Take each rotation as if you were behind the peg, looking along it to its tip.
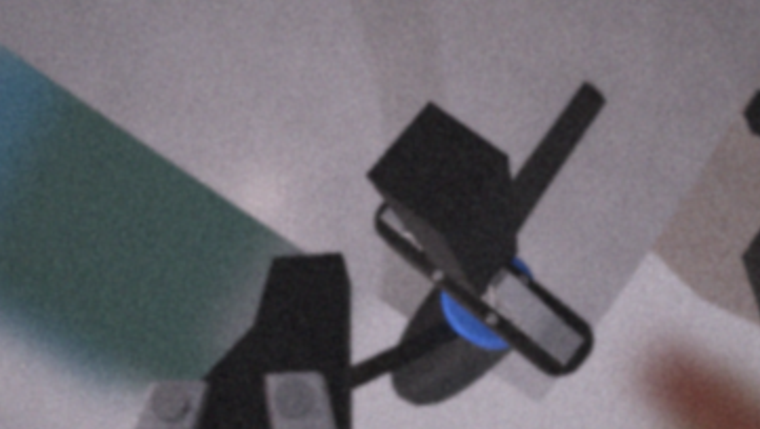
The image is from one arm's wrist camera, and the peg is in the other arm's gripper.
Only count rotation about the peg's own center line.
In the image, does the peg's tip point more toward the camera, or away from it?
toward
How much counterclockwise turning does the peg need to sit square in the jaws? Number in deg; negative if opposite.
0
